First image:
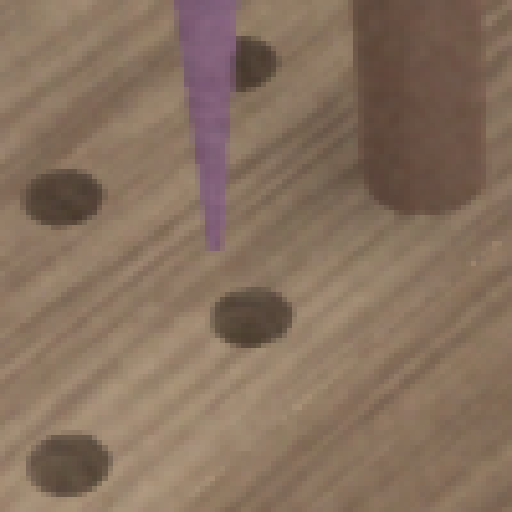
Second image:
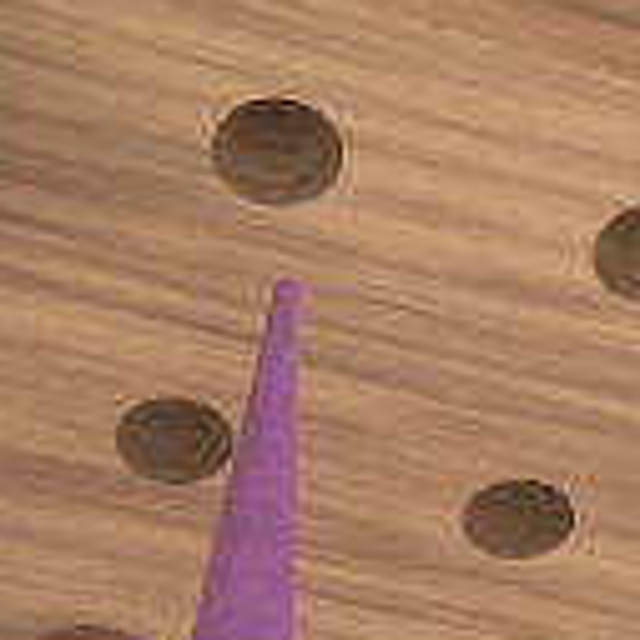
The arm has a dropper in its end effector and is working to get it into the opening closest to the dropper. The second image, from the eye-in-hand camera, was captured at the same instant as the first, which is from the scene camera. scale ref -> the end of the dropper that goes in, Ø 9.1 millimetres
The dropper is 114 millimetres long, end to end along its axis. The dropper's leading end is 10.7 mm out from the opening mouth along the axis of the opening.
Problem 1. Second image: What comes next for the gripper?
Tilt the dropper's rear end 5 degrees right, pivoting on its tip. Shift the dropper 1 mm left and 4 mm towards the camera. Then slide it straight in.
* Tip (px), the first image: [215, 246]
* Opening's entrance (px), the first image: [251, 317]
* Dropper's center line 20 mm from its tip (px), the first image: [209, 110]
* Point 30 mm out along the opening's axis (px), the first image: [235, 130]
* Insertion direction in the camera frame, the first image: [-0.01, 0.61, 0.79]
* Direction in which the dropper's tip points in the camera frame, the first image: [-0.04, 0.68, 0.74]
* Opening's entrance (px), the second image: [277, 153]
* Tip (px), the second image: [286, 288]
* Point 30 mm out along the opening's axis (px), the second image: [278, 435]
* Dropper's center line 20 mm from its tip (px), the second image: [262, 480]
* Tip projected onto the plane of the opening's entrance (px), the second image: [286, 193]
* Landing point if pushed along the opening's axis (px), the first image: [221, 311]
